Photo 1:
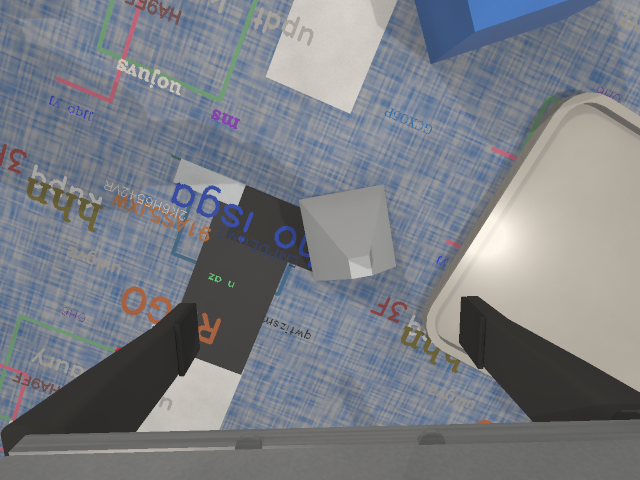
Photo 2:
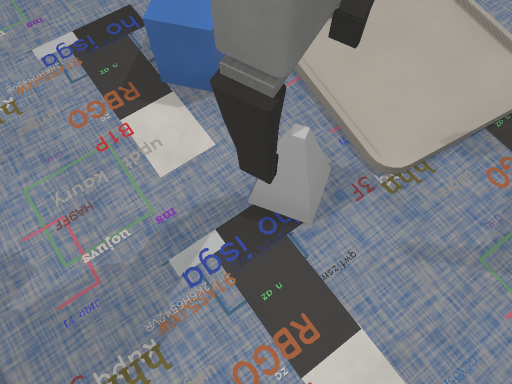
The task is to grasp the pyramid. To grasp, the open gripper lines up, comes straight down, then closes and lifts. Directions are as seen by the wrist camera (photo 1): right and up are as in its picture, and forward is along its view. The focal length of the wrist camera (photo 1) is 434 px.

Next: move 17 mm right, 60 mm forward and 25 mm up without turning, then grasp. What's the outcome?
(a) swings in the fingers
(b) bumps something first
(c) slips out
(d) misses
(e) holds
e
